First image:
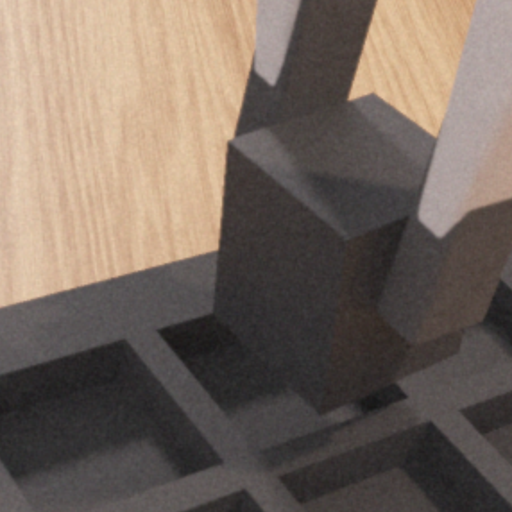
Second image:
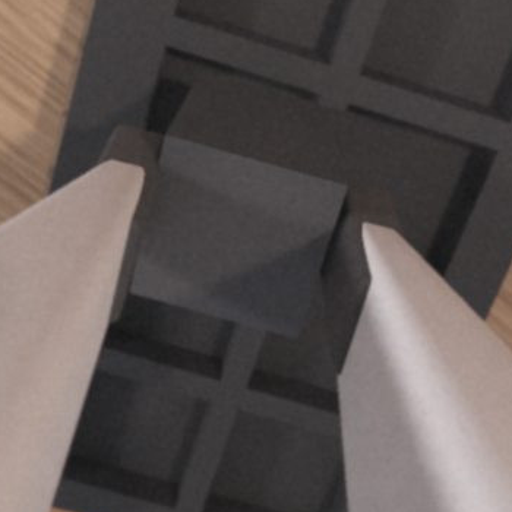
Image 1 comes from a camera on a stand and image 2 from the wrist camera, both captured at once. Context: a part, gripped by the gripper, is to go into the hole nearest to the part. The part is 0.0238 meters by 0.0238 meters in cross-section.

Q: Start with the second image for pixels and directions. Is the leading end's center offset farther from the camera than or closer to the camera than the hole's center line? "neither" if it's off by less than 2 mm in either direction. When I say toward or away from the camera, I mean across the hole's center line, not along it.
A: neither
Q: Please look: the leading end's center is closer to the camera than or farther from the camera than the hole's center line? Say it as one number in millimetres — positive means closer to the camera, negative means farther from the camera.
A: 1.5
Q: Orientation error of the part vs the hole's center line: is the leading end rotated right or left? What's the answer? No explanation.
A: Right
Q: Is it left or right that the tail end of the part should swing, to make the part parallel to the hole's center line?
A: Right
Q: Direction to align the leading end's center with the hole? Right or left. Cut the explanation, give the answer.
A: Left
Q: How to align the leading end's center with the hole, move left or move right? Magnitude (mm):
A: 6.5 mm left
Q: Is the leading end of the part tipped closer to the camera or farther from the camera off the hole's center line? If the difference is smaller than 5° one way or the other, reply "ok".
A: ok
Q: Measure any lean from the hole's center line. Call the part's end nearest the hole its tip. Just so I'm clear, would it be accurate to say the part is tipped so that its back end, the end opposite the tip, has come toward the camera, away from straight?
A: No
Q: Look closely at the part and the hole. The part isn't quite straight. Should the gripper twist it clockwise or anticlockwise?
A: clockwise
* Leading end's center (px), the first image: (335, 333)
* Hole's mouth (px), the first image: (281, 363)
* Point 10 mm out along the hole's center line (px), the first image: (295, 309)
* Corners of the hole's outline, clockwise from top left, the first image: (155, 329), (304, 286), (409, 397), (256, 451)
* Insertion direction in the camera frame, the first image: [-0.17, 0.75, 0.63]
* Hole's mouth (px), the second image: (220, 143)
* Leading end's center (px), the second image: (258, 161)
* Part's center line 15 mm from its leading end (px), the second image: (246, 200)
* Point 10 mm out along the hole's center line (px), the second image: (215, 163)
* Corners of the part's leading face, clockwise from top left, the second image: (201, 70), (353, 113), (310, 246), (169, 207)
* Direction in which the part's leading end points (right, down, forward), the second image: [0.11, -0.43, 0.90]
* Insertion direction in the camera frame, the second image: [0.03, -0.38, 0.92]
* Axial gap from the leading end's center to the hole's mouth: 10.0 mm
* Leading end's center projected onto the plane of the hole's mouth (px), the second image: (260, 141)
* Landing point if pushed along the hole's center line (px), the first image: (320, 387)
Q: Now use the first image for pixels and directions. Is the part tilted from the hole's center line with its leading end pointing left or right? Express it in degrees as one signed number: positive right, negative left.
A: 5.1
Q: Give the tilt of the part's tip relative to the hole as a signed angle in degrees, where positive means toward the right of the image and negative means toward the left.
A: +5.1°
